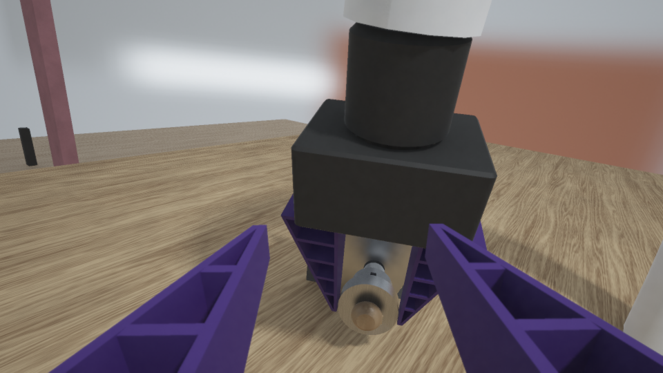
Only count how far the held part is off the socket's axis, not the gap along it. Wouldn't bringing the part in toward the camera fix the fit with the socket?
No
